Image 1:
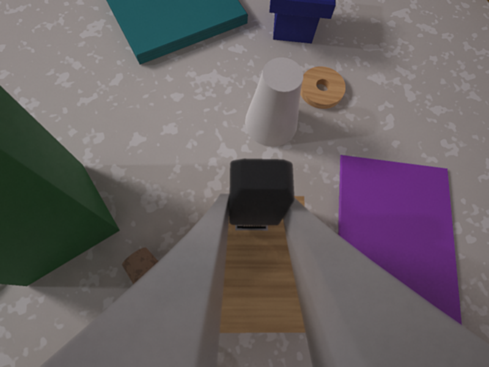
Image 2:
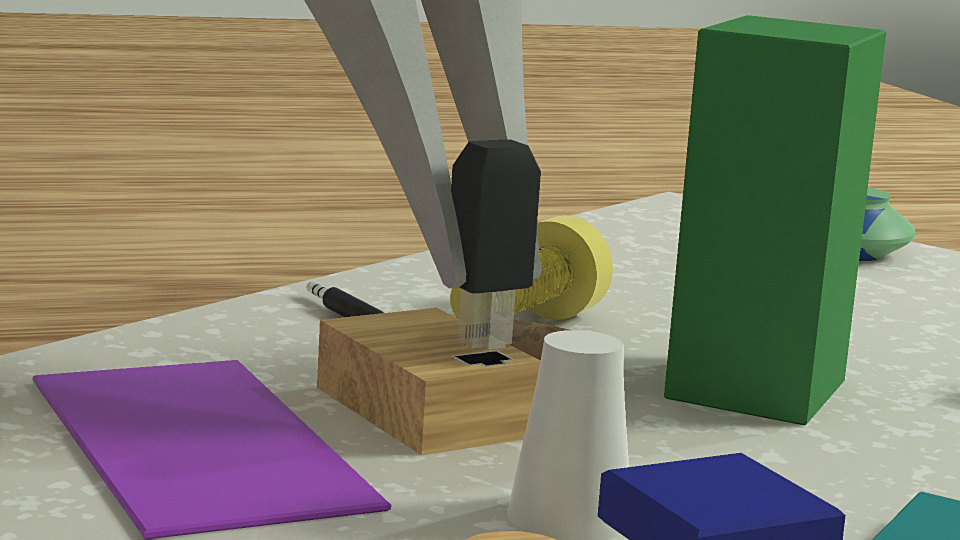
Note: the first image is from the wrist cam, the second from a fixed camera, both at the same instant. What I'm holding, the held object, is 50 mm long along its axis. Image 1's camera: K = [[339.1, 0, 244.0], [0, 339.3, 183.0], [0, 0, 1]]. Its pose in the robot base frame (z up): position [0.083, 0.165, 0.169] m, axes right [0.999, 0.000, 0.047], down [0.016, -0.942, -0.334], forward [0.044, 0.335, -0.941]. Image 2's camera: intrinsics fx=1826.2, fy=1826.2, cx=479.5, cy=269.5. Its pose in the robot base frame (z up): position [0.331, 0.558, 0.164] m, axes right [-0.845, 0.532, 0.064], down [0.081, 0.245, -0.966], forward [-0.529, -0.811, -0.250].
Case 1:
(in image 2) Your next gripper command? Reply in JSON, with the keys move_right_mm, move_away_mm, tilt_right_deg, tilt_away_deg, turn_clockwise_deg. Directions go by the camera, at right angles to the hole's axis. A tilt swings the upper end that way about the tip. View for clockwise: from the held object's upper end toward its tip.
{"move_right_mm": -0.2, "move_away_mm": -0.1, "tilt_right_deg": 0, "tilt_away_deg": 0, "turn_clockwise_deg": 0}
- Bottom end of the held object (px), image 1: x=251, y=218
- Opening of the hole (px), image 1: x=251, y=220
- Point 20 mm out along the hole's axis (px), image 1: x=255, y=207
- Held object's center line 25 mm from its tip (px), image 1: x=256, y=200
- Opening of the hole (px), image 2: x=483, y=357
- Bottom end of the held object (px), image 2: x=484, y=343
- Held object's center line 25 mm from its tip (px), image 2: x=491, y=245
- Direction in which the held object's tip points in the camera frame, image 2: [-0.07, 0.97, 0.25]
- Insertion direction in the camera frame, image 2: [-0.06, 0.97, 0.25]
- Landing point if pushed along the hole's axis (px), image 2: x=483, y=357
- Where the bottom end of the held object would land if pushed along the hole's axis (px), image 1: x=251, y=220
